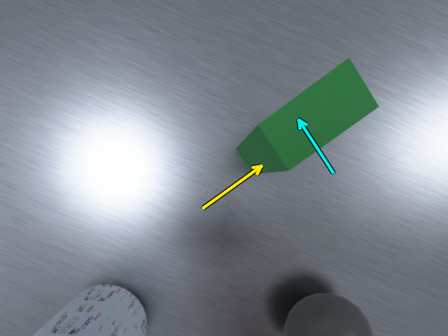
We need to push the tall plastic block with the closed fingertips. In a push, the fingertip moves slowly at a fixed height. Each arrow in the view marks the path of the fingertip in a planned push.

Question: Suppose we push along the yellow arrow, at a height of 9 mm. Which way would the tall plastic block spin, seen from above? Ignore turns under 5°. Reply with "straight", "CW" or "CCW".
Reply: CCW
